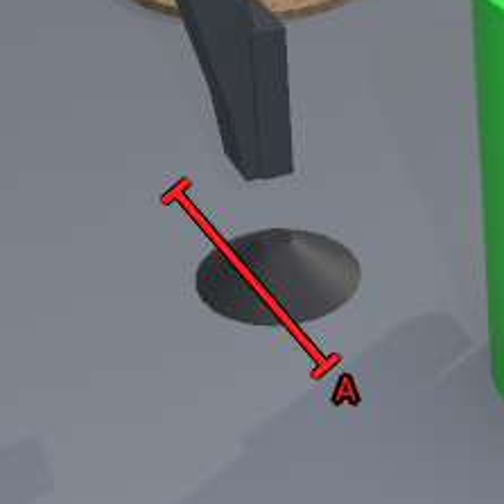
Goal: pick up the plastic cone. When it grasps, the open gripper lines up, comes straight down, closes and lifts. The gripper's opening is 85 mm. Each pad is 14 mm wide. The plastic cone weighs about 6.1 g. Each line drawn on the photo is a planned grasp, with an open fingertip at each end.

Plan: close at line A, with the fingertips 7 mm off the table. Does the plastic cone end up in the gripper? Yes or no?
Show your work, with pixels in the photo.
Open fingertips: [175, 191] and [325, 366]
Way in: clear.
The fingers overlap it by 5 mm from their tips.
They meet a corner or a slope.
That's too steep for friction to hold.
Answer: No
